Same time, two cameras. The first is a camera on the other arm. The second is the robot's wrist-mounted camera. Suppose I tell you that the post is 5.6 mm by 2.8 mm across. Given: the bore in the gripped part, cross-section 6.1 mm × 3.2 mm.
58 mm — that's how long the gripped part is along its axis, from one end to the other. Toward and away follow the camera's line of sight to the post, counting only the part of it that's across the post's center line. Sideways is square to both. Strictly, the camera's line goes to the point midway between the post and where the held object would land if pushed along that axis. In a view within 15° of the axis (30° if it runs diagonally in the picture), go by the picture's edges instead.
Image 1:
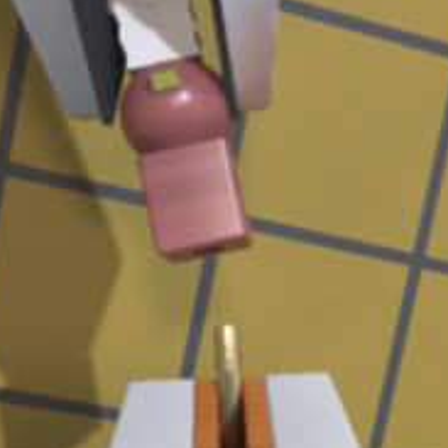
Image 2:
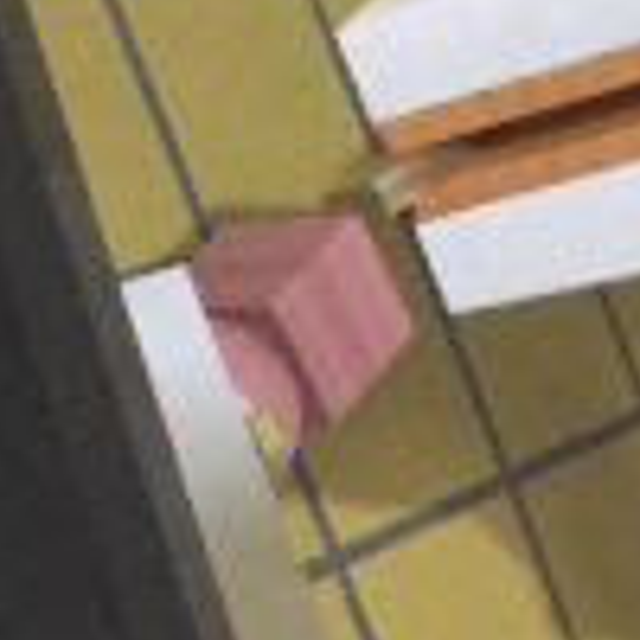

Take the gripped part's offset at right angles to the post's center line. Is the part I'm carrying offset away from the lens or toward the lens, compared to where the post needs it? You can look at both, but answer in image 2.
It's offset toward the lens.
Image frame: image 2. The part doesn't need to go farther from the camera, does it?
Yes, it does.
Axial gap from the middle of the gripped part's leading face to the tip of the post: 0.82 cm
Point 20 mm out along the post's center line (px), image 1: (217, 144)
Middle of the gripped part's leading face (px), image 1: (207, 250)
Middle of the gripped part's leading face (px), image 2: (319, 277)
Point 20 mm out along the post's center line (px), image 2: (166, 340)
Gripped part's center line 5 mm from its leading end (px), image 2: (277, 321)
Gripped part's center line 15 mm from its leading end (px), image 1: (177, 112)
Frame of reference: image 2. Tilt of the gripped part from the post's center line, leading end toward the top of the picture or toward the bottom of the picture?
Up
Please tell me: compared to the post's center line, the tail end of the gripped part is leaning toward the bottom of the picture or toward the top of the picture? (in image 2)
Down
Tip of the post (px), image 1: (226, 328)
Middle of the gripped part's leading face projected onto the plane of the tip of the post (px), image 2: (391, 224)
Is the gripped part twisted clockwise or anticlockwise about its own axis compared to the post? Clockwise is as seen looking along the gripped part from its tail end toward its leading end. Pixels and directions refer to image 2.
Clockwise
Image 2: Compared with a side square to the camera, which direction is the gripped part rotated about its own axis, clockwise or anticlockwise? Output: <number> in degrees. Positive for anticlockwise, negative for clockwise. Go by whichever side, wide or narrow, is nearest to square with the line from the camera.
-31
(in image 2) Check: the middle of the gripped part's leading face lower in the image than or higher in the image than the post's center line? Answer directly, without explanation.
Lower
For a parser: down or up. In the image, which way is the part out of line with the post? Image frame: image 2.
down
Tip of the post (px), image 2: (354, 207)
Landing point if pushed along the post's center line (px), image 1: (211, 327)
